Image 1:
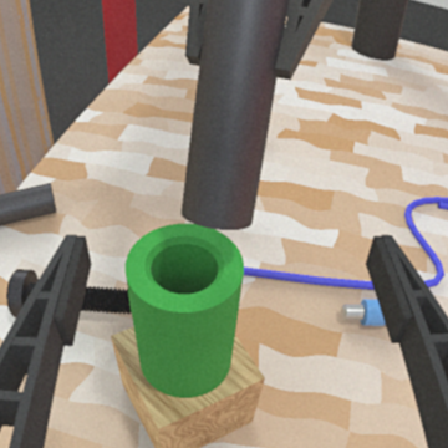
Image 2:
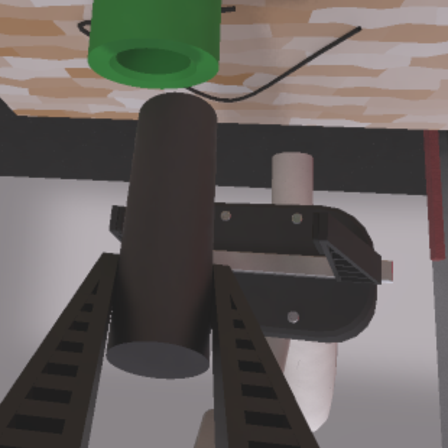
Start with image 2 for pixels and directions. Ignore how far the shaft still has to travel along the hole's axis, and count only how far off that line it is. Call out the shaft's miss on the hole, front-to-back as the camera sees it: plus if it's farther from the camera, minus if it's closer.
-6.9 mm
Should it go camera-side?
No.
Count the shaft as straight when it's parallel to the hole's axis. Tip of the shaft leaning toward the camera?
No
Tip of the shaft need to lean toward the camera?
Yes
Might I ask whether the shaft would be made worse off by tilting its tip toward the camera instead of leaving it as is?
No
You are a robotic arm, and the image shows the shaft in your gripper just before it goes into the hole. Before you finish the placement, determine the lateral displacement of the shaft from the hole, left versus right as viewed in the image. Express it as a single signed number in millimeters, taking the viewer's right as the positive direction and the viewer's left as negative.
+8.6 mm
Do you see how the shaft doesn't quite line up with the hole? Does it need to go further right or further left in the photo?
It needs to go further left.
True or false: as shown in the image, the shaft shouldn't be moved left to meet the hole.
False
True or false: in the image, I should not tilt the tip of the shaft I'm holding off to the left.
False
